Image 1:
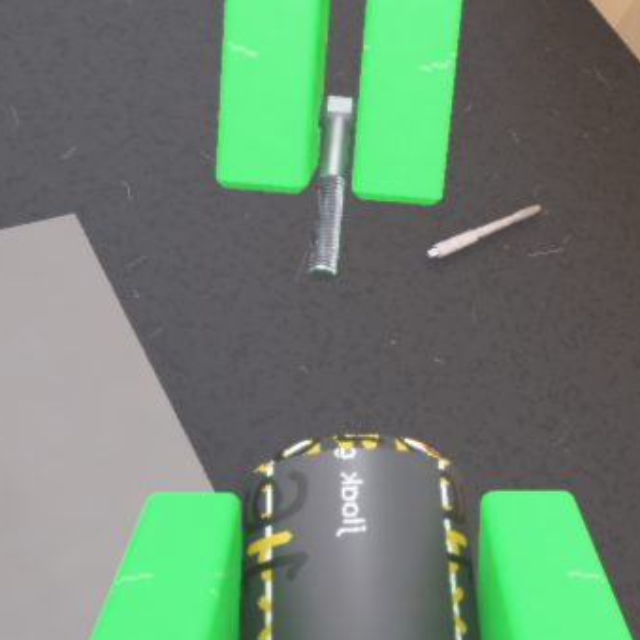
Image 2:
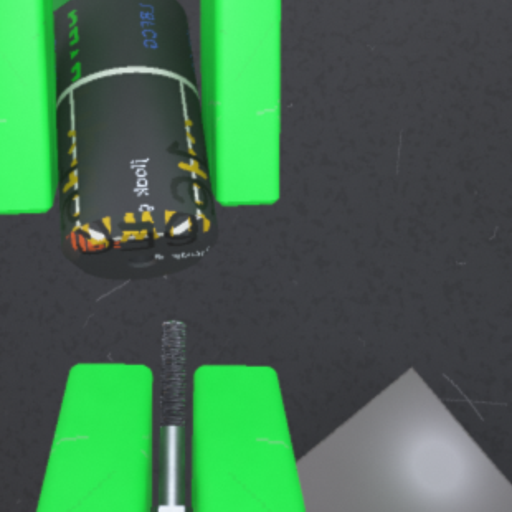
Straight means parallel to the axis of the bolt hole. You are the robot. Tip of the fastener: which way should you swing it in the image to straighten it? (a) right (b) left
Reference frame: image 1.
a

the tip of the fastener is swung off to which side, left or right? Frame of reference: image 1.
left

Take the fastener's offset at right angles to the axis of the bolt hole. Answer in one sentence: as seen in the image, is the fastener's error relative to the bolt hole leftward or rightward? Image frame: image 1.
Its error is leftward.

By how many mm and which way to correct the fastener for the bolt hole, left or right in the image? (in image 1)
2.4 mm right

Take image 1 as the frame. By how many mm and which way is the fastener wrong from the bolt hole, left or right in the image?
2.4 mm left

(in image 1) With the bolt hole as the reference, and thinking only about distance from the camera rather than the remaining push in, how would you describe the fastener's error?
Closer to the camera than the target

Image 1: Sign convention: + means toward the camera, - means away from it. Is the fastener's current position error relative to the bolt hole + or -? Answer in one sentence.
The error is +.
